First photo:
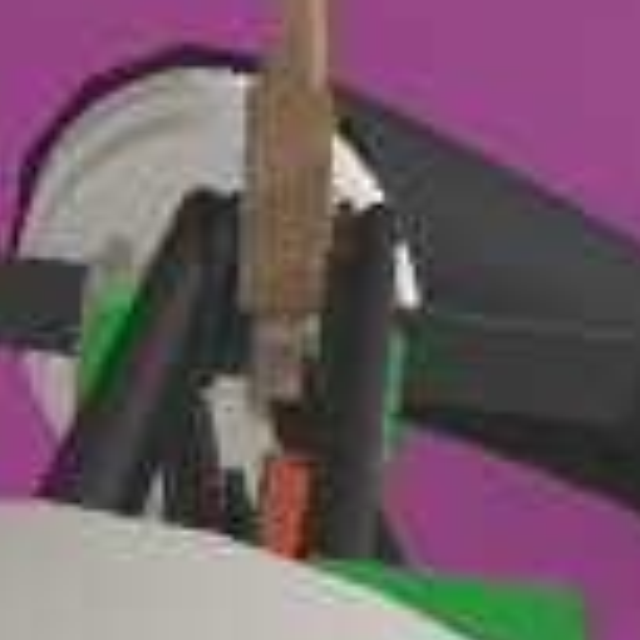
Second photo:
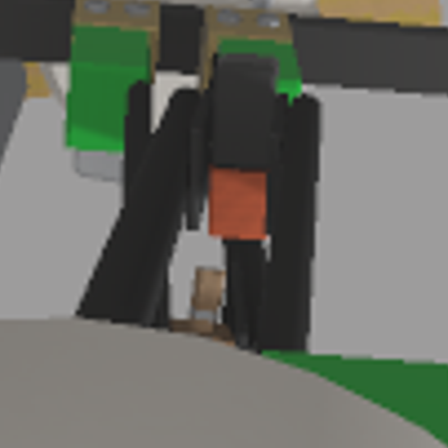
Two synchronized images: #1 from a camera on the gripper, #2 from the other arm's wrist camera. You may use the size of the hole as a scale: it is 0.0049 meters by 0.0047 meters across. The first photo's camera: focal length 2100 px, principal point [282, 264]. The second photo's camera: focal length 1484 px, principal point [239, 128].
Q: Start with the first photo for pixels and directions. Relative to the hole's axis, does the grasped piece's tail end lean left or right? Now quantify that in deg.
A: Left, 6°

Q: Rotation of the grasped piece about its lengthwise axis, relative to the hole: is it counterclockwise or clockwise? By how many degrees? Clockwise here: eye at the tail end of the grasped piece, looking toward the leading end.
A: Hard to tell from this view: somewhere between 65° clockwise and 0°. A closer look or another angle would help.

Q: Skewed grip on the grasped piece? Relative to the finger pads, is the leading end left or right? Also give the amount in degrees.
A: Right, 4°

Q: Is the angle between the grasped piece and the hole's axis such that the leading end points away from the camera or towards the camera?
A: Towards
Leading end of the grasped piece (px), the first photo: [279, 399]
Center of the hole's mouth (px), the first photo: [309, 463]
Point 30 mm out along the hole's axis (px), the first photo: [357, 149]
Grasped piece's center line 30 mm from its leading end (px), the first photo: [291, 86]
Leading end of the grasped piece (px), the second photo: [211, 269]
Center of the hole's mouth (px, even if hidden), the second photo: [239, 230]
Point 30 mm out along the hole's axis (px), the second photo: [228, 432]
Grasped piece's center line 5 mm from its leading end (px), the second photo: [205, 305]
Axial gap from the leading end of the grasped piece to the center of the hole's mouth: 5.4 mm
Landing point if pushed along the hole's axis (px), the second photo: [213, 232]
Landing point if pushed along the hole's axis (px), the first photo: [270, 454]
